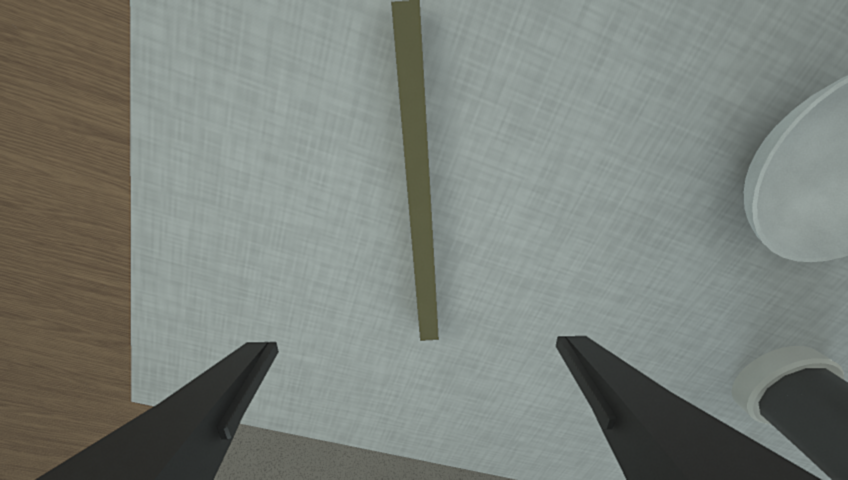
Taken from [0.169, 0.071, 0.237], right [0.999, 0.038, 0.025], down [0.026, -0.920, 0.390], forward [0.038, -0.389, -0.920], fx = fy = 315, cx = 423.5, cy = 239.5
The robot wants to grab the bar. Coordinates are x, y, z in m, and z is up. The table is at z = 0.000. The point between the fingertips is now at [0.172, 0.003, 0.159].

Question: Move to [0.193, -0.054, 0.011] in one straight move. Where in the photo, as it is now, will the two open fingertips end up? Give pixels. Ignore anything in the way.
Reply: [387, 274] and [493, 273]

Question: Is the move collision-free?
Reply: Yes
